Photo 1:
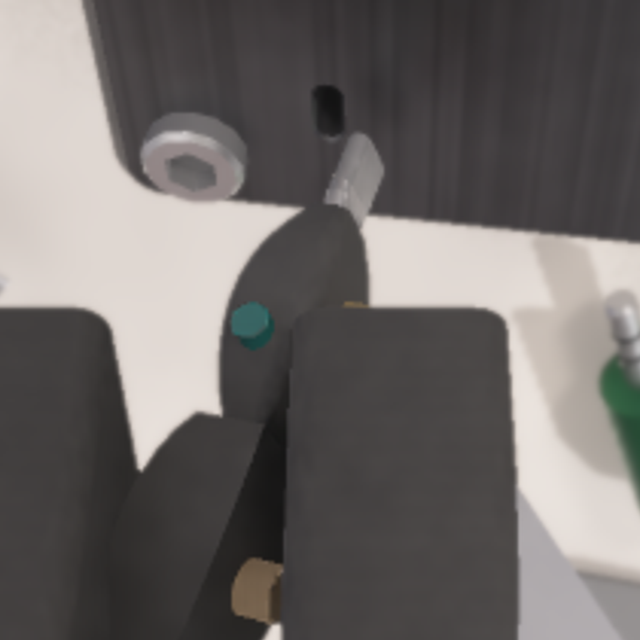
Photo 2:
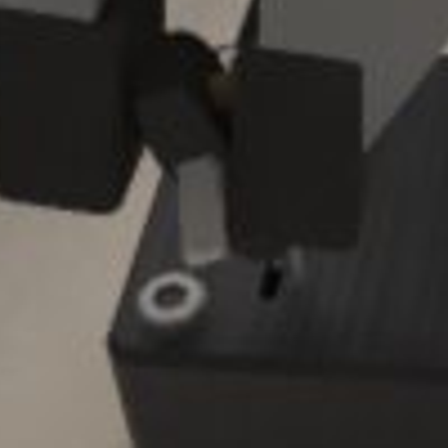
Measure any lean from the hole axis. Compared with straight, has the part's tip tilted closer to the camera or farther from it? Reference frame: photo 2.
Farther from the camera.

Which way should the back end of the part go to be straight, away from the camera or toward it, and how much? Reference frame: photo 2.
Away from the camera, 5 degrees.

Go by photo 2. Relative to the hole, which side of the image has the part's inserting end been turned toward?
Right

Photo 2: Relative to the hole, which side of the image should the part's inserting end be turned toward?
Left

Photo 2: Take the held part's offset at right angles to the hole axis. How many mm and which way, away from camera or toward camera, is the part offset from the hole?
1.3 mm toward the camera.

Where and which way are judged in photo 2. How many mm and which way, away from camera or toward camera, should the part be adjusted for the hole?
1.3 mm away from the camera.

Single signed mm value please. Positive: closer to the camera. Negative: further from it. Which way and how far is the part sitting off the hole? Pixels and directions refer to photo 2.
1.3

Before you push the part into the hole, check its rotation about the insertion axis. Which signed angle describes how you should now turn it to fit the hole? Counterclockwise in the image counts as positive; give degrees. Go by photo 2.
-14°

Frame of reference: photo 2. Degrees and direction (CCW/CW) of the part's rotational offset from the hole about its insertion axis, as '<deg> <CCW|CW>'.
14 CCW

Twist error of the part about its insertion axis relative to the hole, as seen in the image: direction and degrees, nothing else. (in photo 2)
counterclockwise 14°

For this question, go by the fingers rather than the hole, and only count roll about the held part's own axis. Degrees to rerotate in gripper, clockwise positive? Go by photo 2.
+17°

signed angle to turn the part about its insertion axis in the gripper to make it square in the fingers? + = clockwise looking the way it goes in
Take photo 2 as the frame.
+17°

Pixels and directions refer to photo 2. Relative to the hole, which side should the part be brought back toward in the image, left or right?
Left
